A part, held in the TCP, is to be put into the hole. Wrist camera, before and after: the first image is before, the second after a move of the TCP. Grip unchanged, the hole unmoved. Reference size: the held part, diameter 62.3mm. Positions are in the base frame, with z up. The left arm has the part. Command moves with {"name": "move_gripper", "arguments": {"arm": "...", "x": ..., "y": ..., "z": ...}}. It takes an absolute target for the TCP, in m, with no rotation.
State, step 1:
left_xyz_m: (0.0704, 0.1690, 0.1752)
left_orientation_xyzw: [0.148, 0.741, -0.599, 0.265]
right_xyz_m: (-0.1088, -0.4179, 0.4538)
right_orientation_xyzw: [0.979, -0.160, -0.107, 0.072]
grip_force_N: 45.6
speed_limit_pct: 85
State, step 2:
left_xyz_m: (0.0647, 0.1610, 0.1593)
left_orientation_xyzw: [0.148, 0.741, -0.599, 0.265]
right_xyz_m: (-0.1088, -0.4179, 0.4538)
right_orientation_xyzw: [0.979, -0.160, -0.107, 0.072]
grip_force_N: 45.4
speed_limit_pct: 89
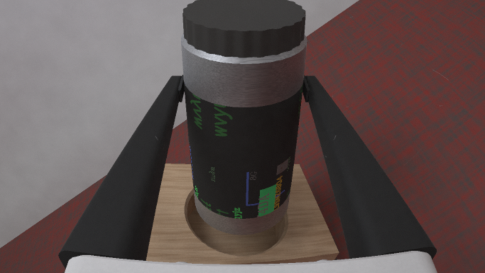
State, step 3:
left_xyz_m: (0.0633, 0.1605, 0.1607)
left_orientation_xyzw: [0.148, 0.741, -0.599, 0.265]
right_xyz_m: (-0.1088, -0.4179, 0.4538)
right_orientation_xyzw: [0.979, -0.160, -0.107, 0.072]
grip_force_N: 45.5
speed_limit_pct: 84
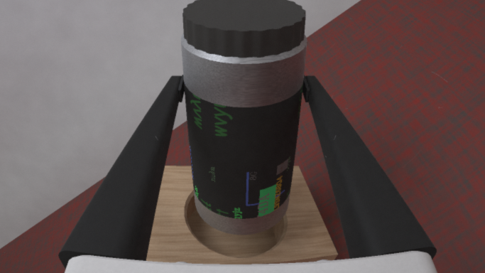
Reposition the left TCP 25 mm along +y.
{"name": "move_gripper", "arguments": {"arm": "left", "x": 0.0633, "y": 0.1855, "z": 0.1607}}
